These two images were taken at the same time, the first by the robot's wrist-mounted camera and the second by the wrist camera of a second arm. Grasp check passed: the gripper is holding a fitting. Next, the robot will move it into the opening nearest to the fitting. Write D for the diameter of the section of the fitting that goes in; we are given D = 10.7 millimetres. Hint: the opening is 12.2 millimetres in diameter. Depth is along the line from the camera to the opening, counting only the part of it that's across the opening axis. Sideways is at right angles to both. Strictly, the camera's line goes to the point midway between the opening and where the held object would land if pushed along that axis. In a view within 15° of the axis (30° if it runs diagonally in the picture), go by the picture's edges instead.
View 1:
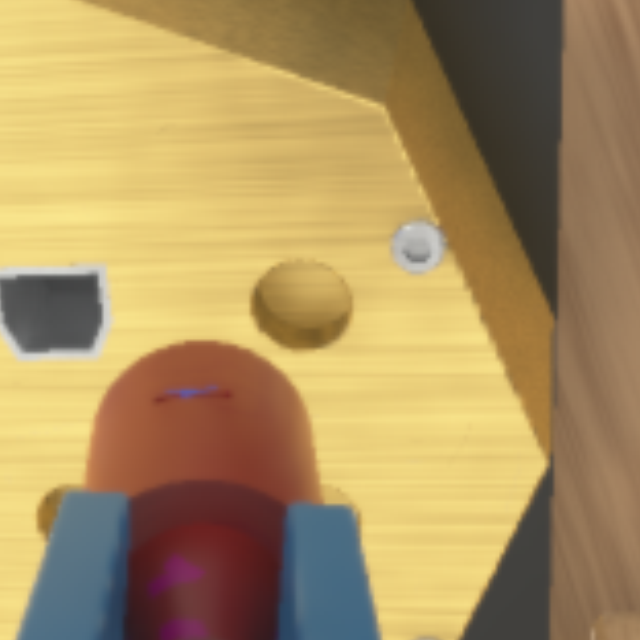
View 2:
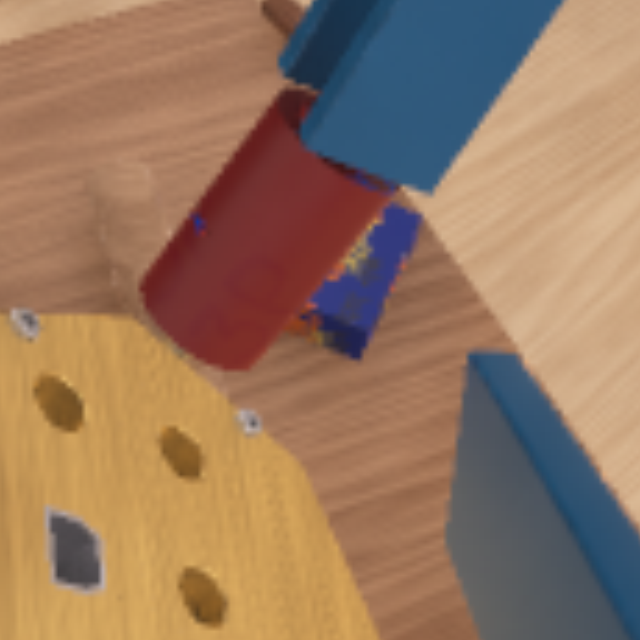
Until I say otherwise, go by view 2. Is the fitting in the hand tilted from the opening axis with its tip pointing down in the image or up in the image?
Down

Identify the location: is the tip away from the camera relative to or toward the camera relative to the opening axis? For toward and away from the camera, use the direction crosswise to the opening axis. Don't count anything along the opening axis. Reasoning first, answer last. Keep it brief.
View 2: tip at [179, 346], opening at [60, 402]
View 1: tip at [201, 426], opening at [301, 307]
Let g be the gap along the axis, d the offset away from view 2's camera, and s the offset downward in view 2
s ≈ 4.8 mm
In view 2 it looks 21.9 mm out along the axis: 0.8 g + 0.6 d - 0.01 s = 21.9
In view 1 it looks -7.5 mm across the axis (right is positive): 0.88 d - 0.47 s = -7.5
Solving: g = 31.9 mm, d = -6.0 mm
Answer: Toward
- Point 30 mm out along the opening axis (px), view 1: [271, 423]
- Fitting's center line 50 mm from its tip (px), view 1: [201, 617]
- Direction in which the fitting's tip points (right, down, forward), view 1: [0.06, -0.44, 0.90]
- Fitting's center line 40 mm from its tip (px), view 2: [313, 174]
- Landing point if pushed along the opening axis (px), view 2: [61, 434]
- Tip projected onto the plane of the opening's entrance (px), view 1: [240, 303]

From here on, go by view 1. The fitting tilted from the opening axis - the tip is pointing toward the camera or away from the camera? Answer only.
Away

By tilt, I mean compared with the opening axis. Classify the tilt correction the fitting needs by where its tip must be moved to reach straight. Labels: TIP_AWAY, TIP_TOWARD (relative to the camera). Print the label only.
TIP_TOWARD
